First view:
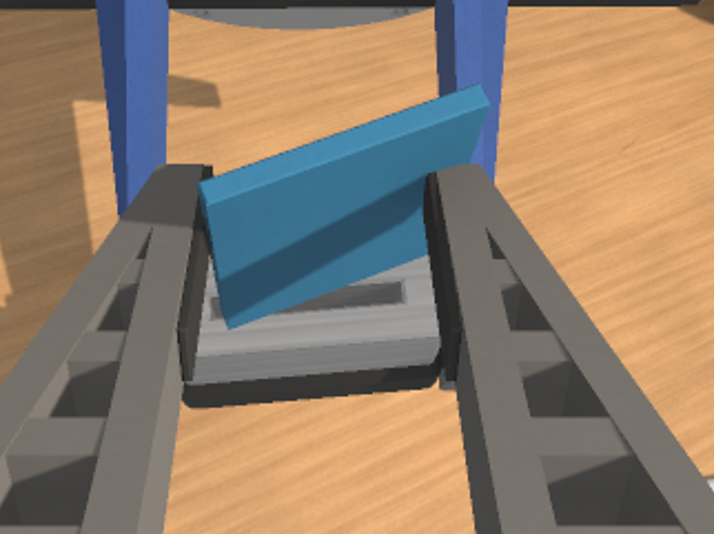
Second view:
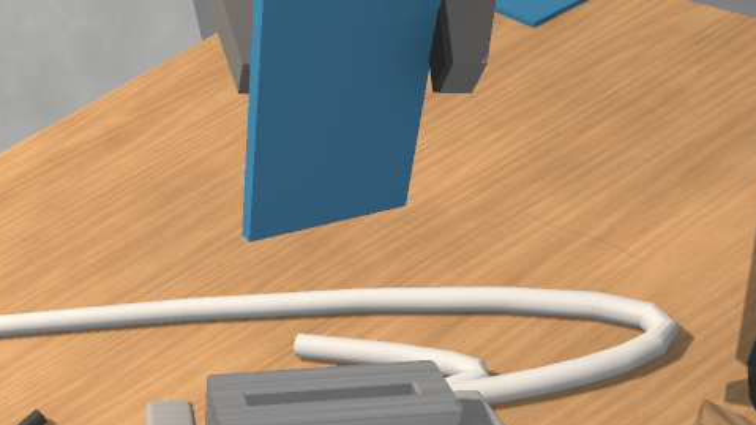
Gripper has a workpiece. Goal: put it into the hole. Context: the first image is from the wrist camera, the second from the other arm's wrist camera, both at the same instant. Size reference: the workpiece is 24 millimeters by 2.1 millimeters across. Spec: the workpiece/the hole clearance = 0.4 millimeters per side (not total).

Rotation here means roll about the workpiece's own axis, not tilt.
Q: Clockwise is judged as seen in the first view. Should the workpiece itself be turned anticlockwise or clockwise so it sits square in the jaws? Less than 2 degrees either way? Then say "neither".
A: clockwise
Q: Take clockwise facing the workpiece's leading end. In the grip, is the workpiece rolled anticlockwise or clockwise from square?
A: clockwise
